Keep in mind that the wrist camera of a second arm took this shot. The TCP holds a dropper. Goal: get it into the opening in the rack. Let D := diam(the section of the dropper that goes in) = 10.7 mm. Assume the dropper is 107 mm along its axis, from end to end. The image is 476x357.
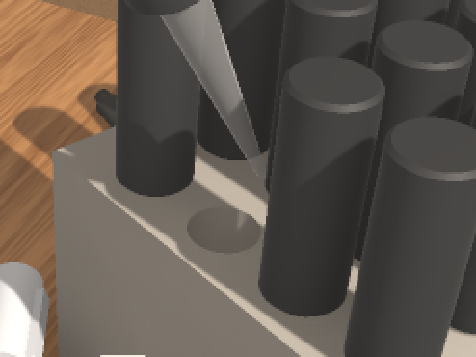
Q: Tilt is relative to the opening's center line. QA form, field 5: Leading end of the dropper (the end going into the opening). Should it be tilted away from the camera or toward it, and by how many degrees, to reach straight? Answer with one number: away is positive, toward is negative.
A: -15°
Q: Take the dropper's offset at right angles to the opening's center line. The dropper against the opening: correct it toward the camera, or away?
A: away
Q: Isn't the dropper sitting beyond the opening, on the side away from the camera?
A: No
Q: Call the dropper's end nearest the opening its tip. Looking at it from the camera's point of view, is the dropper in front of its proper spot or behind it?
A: front
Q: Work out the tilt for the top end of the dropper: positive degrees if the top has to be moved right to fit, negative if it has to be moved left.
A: +21°
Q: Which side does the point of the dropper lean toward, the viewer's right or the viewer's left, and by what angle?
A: The viewer's right, 21°
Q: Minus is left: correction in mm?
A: -7.2 mm
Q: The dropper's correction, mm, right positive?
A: -7.2 mm
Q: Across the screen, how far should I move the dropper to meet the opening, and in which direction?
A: 7.2 mm to the left
